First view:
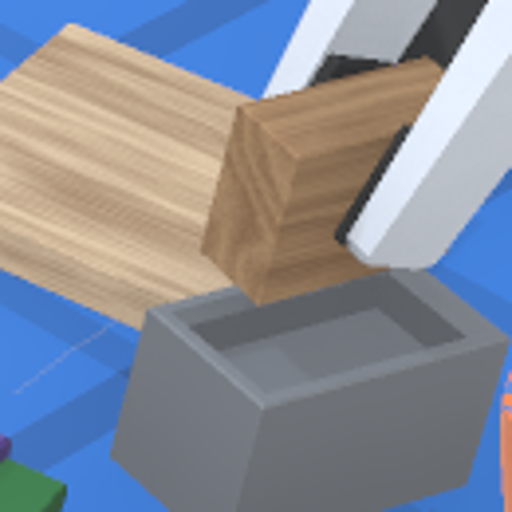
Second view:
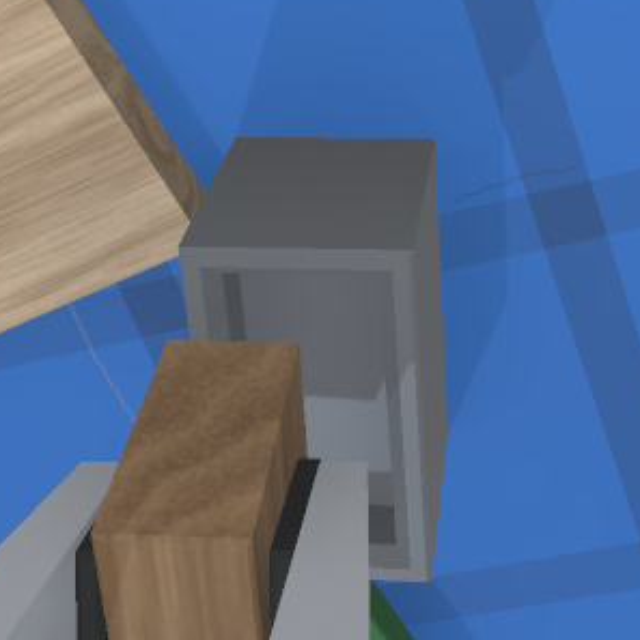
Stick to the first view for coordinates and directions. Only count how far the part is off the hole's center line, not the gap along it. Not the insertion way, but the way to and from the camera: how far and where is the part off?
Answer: 3.6 mm too far from the camera
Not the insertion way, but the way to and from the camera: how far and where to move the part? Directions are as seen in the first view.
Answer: 3.6 mm closer to the camera
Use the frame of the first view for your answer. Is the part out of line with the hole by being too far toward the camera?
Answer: No
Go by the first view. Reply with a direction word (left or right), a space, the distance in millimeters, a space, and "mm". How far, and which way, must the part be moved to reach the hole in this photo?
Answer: right 3.0 mm
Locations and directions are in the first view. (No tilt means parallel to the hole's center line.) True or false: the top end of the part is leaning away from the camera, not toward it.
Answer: False
